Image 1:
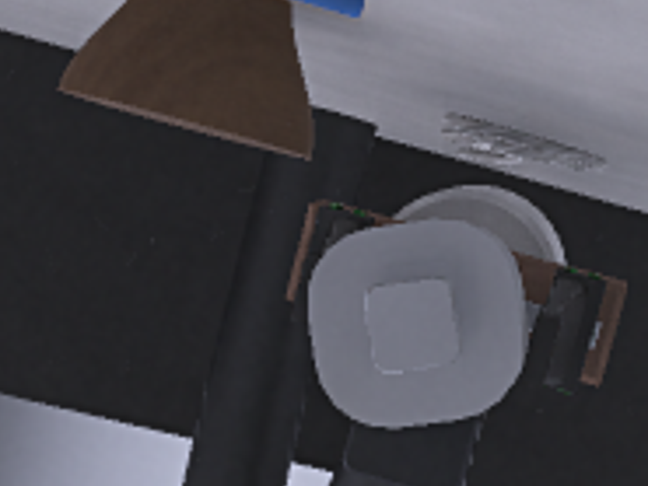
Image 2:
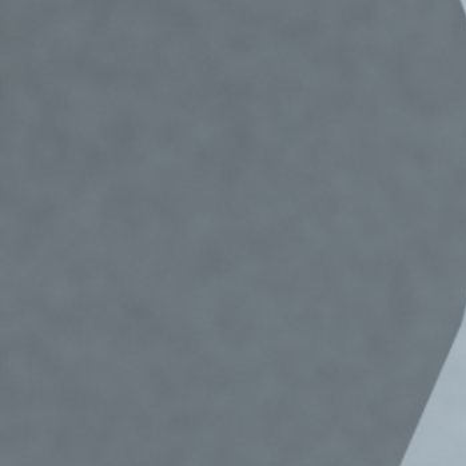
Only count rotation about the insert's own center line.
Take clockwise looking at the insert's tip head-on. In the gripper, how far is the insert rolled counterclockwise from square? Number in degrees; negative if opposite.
24

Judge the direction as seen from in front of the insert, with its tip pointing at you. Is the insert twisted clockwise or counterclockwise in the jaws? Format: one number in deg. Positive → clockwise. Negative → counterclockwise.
-24

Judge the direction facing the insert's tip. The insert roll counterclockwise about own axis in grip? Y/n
yes
